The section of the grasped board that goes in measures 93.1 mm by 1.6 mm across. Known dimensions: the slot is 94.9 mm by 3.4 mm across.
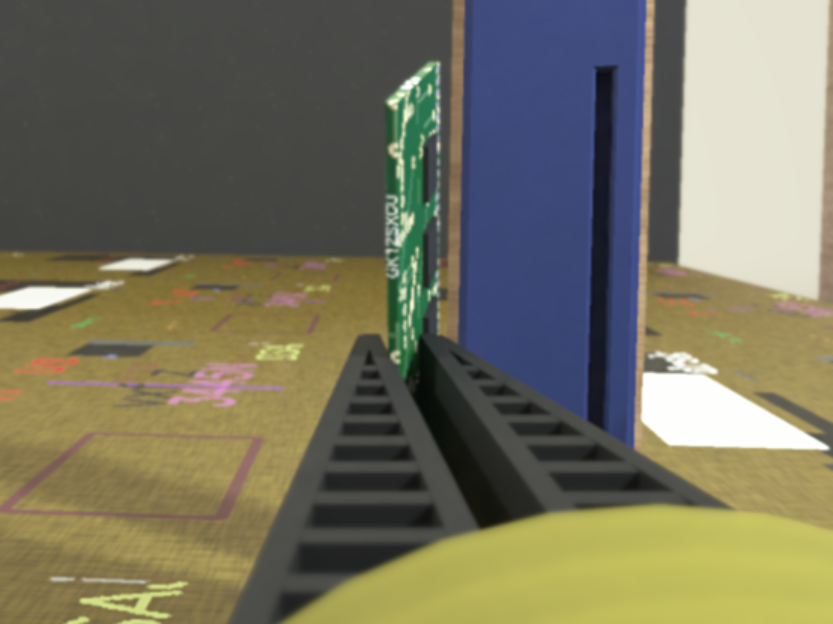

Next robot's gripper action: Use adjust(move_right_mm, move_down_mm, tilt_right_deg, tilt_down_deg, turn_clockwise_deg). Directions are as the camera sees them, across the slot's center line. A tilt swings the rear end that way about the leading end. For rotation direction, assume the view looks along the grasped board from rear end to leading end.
adjust(30.4, 1.0, 4, -12, 0)
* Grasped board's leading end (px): (434, 320)
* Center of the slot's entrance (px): (598, 319)
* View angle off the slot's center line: 8 degrees
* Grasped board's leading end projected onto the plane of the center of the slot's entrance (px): (438, 310)
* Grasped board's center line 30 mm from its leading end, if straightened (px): (424, 341)
